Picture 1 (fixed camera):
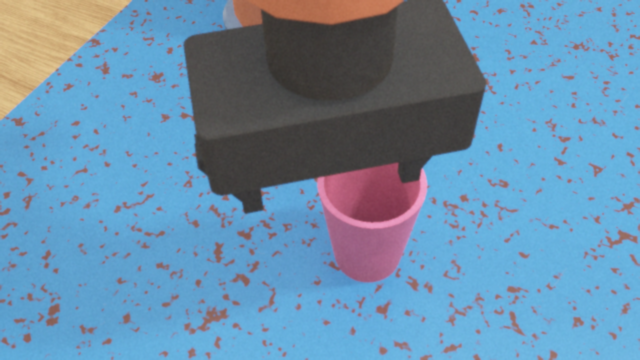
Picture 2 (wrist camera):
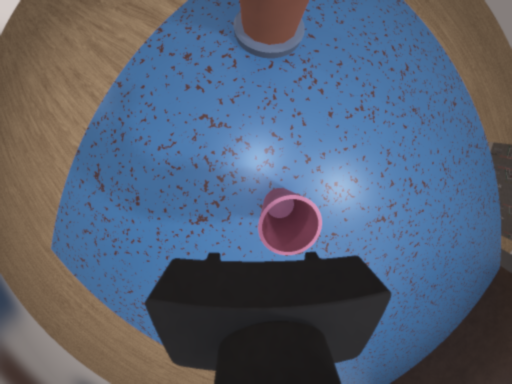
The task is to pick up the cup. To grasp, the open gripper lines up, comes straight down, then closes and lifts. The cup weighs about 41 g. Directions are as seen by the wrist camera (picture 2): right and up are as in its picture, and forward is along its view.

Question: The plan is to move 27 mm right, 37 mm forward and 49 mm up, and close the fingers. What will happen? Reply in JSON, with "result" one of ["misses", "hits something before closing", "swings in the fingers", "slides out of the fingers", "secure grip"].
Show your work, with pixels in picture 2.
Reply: Open fingertips: (253, 198) and (322, 198)
Their height above the table: 55 mm
Way in: clear.
The fingers overlap it by 22 mm from their tips.
They meet a corner or a slope.
That's too steep for friction to hold.
Answer: {"result": "slides out of the fingers"}

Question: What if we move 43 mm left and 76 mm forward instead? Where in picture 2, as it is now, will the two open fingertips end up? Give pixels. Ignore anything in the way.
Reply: (196, 236) and (254, 237)

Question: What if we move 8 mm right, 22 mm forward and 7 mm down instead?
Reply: (233, 256) and (306, 255)

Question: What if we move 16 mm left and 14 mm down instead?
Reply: (203, 271) and (285, 272)

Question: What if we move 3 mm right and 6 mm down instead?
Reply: (224, 263) and (307, 262)

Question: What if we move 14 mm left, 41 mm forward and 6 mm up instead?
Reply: (214, 238) and (282, 238)

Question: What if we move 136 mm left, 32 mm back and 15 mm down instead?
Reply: (81, 265) and (137, 279)

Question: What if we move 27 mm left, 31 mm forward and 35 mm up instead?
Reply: (198, 211) and (270, 212)

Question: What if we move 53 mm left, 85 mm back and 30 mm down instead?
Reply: (114, 335) and (232, 358)
